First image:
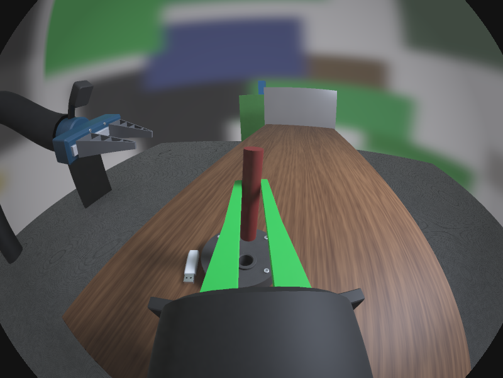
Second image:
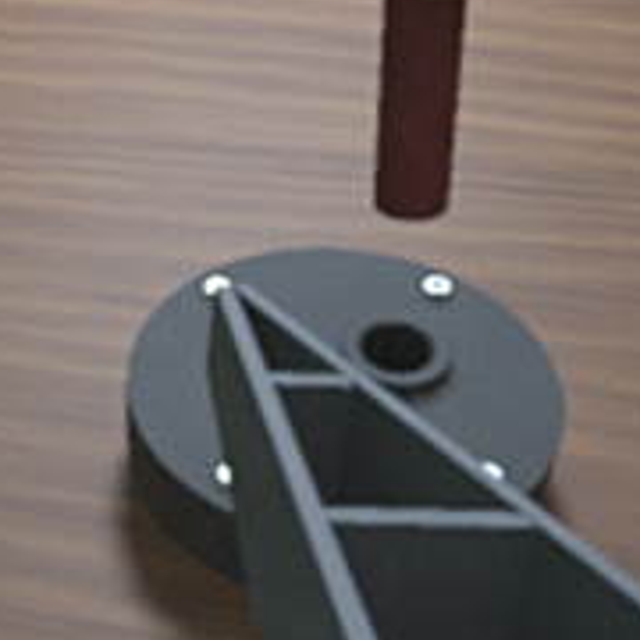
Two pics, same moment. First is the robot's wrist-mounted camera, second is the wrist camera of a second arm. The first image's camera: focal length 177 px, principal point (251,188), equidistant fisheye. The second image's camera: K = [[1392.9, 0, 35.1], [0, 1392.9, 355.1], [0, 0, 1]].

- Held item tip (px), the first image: (248,236)
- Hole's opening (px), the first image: (245,259)
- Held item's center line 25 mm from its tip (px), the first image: (249,215)
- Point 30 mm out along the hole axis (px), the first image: (243,241)
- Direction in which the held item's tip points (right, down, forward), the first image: [-0.06, 0.90, 0.43]
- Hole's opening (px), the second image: (396,347)
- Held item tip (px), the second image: (410,202)
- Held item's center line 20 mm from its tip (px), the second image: (416,117)
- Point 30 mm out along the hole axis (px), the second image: (414,240)
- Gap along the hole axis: 36.4 mm
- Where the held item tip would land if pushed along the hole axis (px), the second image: (389,333)
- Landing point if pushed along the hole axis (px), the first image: (249,259)

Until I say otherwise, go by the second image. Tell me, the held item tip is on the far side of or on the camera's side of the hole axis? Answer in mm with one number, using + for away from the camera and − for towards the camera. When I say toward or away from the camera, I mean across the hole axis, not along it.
4.4

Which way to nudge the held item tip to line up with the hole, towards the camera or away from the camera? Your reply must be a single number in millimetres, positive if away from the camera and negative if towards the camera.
-4.4

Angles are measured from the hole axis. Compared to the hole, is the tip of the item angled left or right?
Right.

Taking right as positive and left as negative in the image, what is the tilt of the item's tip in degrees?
5°

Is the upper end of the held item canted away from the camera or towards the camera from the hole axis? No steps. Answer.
Away

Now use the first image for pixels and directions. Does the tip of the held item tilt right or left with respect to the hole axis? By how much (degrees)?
6° left

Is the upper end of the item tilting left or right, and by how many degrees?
Right, 6 degrees
